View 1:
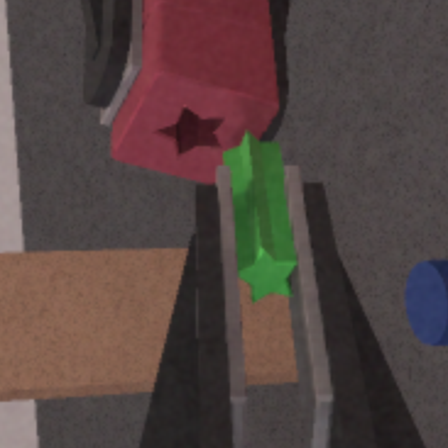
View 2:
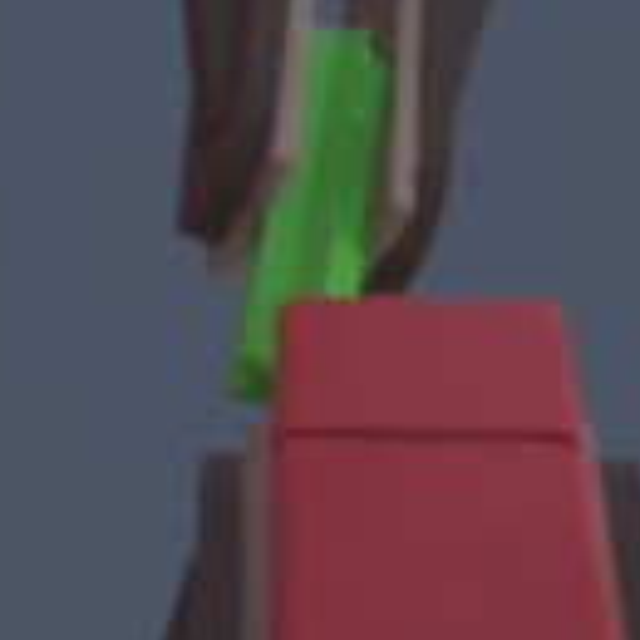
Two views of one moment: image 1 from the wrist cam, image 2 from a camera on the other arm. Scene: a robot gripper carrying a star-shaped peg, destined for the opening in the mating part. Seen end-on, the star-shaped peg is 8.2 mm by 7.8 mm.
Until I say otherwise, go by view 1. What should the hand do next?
Swing the star-shaped peg's tail end 20° away from the viewer, pivoting on its tip. Twist it 2° anticlockwise, as seen from its tail end. Move the star-shaped peg 8 mm to the left and 3 mm toward the viewer. Then slide it straight in.
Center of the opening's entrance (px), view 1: (193, 133)
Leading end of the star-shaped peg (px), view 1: (252, 154)
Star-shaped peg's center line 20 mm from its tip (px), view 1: (261, 227)
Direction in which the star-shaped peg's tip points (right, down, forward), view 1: [-0.01, -0.39, 0.92]
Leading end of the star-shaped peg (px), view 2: (279, 392)
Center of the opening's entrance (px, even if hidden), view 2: (410, 410)
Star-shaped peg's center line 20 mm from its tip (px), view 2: (317, 169)
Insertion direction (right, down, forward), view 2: [-0.01, 0.54, -0.84]
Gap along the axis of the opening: 1 mm
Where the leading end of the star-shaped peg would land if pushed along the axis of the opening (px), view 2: (279, 404)
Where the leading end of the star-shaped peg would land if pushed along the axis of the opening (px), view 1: (251, 147)
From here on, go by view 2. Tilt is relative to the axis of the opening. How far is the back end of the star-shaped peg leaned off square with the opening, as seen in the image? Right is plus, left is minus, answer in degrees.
9°
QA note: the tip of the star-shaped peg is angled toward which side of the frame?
Left
